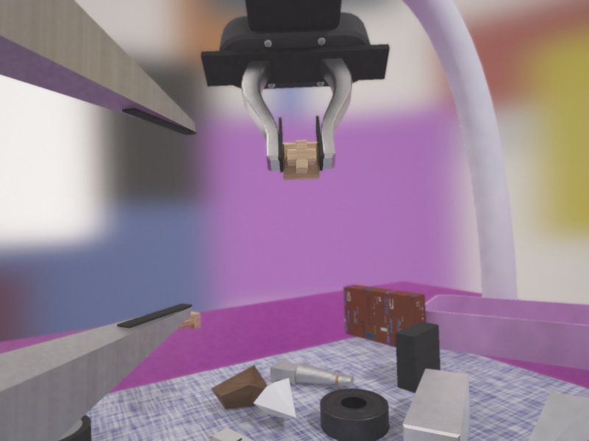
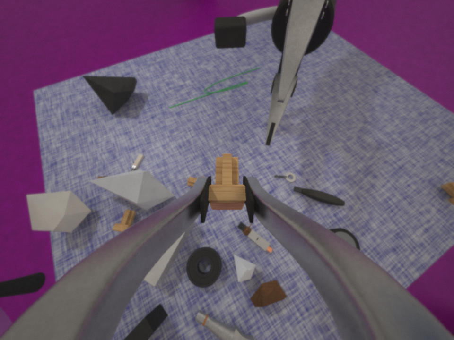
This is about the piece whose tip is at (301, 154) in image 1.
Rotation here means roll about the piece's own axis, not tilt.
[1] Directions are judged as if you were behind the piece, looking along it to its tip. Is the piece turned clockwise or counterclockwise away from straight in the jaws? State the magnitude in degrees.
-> 0°
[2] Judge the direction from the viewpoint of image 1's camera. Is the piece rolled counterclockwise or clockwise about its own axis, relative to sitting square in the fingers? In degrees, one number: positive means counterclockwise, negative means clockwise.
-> 0
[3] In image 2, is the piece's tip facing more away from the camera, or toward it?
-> Away
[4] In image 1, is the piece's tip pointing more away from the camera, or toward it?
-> Toward
